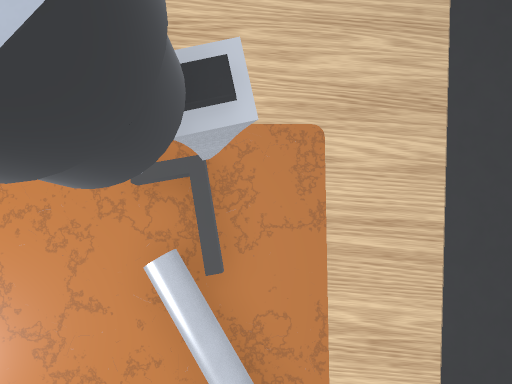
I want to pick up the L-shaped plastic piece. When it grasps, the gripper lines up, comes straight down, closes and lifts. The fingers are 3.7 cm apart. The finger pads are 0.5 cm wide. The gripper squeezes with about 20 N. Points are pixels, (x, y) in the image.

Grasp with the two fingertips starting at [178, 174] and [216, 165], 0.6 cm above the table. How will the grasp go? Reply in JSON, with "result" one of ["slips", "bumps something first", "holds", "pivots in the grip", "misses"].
{"result": "bumps something first"}
